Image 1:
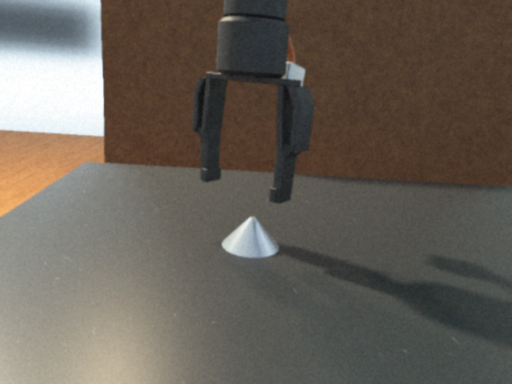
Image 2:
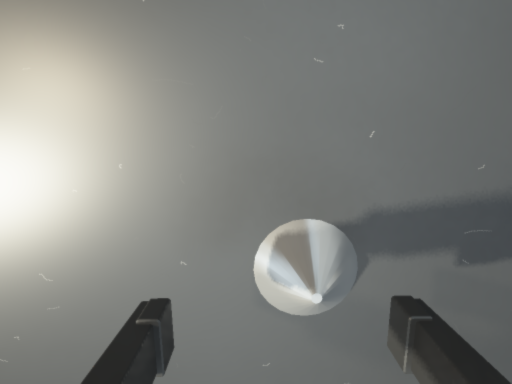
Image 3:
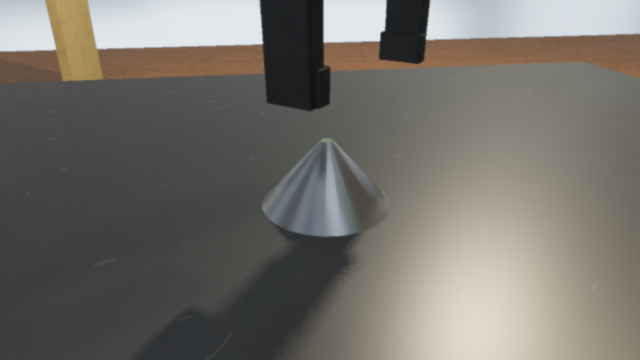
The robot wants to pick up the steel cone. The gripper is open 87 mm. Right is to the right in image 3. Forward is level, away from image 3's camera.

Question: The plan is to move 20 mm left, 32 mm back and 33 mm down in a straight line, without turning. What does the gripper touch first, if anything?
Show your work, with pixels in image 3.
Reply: Path of the gripper's tip: (358, 77) to (313, 171)
Height above the table: 57 mm to 25 mm
Nothing is in the way.
Answer: Nothing
